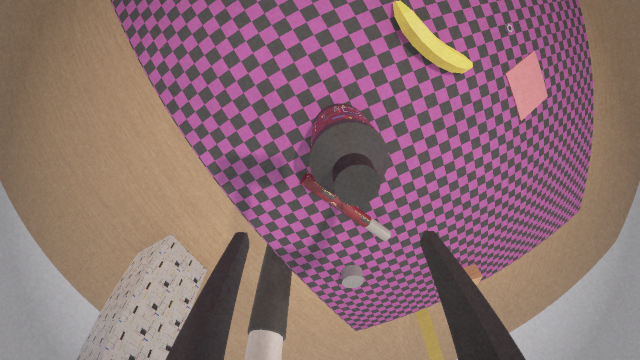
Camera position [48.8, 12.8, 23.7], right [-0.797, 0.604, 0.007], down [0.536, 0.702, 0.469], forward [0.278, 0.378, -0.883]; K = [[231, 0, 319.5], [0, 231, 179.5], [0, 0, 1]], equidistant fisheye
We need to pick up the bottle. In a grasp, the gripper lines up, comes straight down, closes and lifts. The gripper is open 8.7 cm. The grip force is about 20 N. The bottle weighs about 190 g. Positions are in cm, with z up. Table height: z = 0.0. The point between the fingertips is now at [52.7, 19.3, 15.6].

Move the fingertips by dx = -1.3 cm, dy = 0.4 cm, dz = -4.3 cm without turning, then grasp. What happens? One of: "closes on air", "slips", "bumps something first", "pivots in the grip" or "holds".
holds
